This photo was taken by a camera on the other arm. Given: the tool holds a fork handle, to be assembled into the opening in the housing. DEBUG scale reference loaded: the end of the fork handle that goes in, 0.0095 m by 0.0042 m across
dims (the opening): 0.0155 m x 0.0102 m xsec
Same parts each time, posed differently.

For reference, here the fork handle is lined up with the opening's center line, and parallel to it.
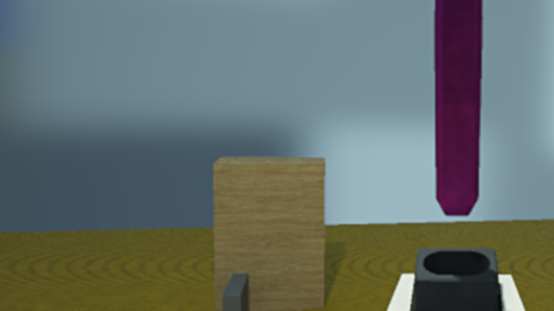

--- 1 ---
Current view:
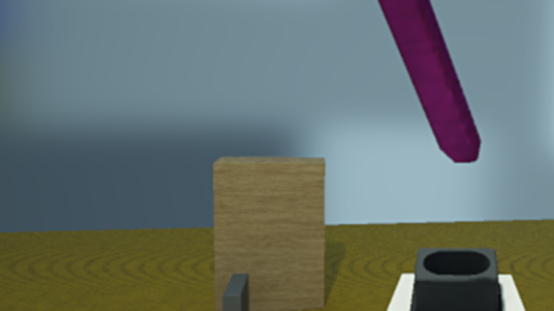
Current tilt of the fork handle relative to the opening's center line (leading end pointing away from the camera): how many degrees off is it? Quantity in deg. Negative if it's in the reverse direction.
12

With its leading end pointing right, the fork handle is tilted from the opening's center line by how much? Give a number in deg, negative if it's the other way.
19

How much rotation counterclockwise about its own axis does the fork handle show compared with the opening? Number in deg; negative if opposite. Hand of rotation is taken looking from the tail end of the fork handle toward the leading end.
-22

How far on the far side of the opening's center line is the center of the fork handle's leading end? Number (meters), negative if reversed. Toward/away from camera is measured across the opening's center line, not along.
-0.0012

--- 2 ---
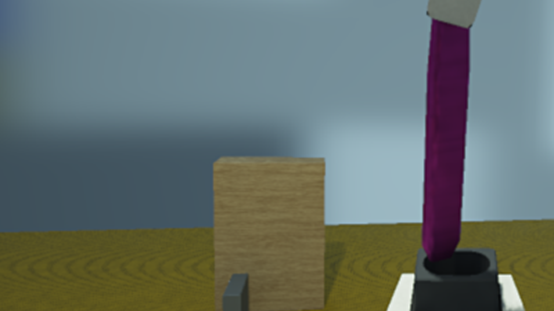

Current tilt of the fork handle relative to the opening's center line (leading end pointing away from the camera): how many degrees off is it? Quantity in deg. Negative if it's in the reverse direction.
-2

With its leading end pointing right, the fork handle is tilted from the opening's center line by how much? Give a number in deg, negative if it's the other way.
-2

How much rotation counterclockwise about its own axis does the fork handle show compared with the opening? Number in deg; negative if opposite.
32

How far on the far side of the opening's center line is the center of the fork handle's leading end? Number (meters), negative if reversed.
-0.0003

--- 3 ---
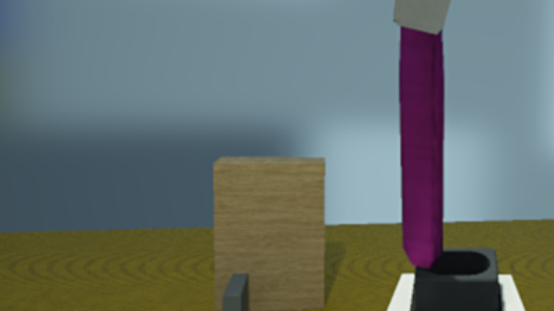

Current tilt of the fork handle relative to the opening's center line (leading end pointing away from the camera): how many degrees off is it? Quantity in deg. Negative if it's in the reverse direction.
0

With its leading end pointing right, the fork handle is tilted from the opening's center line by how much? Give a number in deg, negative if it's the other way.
-1

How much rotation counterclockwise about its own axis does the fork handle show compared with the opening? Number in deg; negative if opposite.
-21

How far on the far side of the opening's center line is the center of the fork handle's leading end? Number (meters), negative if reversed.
-0.0026

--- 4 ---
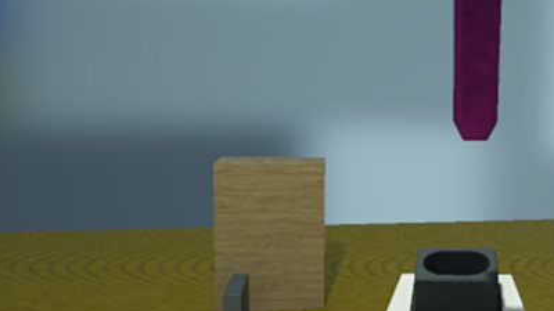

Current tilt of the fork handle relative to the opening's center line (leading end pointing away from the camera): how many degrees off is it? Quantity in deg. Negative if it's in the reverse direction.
0

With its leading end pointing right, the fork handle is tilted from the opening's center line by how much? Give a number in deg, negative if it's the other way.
0

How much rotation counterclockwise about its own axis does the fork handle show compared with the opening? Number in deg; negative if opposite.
0

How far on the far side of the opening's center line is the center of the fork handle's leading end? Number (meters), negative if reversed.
0.0029

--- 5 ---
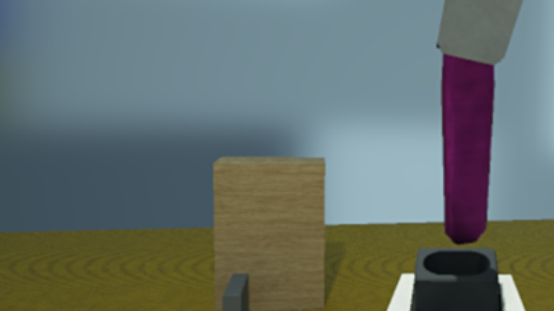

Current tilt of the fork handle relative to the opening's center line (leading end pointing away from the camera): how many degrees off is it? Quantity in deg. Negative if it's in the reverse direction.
22

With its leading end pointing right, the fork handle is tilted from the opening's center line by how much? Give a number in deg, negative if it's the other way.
0

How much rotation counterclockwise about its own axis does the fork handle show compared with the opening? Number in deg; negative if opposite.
11

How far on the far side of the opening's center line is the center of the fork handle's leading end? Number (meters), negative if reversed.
-0.0001

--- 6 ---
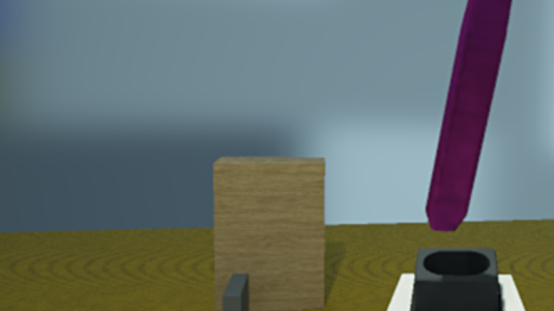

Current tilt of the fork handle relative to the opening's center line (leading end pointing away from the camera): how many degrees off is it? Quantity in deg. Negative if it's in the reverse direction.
-4

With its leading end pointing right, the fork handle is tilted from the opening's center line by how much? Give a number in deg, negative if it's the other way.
-11

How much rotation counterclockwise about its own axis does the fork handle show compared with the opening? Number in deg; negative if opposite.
15

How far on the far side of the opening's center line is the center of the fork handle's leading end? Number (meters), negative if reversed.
-0.0028
